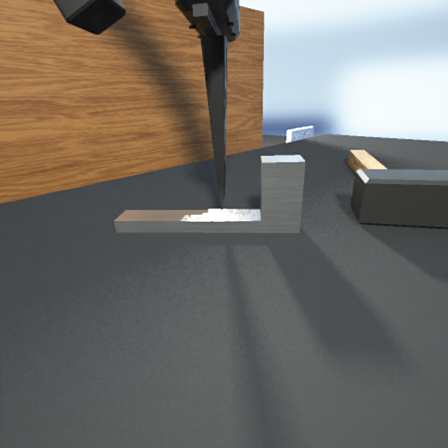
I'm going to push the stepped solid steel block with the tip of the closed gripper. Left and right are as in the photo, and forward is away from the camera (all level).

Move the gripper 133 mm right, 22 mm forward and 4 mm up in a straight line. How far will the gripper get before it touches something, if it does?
About 33 mm
